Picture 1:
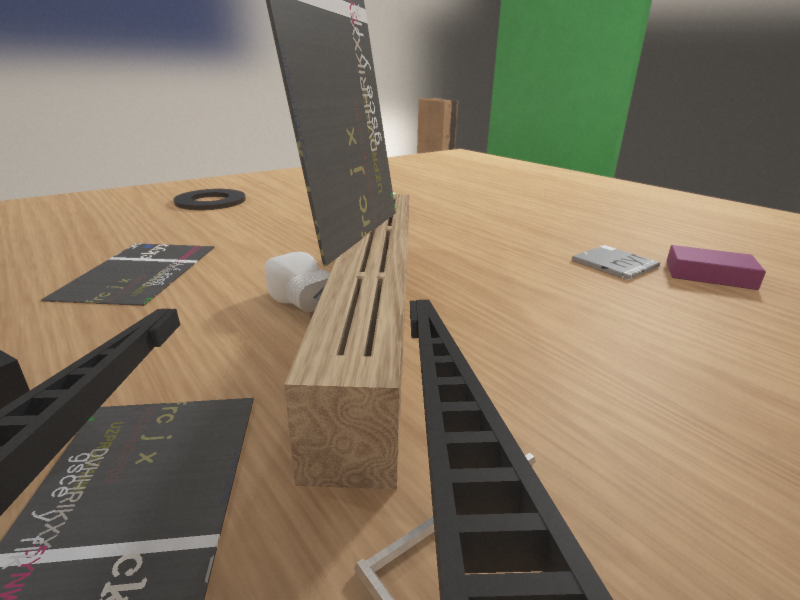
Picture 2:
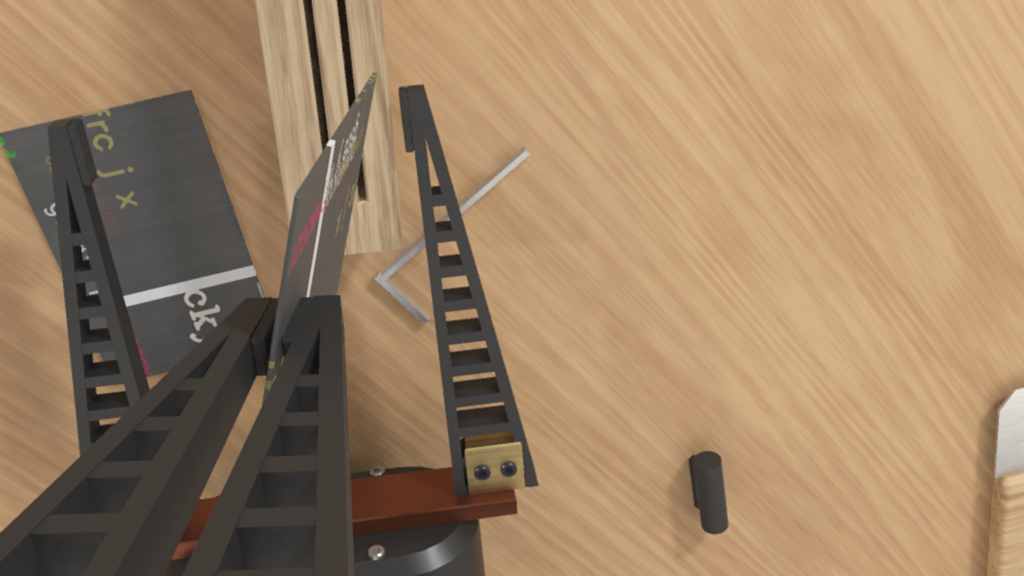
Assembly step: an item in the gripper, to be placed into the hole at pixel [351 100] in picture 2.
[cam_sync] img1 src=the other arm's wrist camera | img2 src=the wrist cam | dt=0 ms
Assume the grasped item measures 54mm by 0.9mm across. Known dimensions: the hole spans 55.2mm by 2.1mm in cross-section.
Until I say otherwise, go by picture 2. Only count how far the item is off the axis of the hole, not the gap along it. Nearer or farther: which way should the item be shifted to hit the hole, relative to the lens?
Nearer

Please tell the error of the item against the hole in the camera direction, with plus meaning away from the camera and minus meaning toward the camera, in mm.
+11 mm

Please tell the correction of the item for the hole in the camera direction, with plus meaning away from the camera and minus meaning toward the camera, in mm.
-11 mm

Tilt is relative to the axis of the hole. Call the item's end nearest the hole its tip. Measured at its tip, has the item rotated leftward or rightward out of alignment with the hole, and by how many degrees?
Rightward, 10°

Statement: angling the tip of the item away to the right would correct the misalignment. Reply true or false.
false

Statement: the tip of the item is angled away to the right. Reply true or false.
true

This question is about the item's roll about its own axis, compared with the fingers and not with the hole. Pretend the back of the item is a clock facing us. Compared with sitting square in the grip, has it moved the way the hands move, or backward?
It has moved the way the hands move, 15°.

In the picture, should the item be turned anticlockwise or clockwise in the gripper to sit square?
anticlockwise

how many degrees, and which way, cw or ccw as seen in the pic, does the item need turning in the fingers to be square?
15° ccw

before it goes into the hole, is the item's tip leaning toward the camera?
no

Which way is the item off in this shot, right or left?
It's off to the left.

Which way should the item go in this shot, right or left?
It should go right.

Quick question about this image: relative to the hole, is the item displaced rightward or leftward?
It's displaced leftward.

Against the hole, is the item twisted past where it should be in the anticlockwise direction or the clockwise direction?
clockwise

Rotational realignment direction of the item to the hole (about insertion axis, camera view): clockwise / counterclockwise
counterclockwise

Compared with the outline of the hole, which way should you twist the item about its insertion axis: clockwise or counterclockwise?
Twist it counterclockwise.
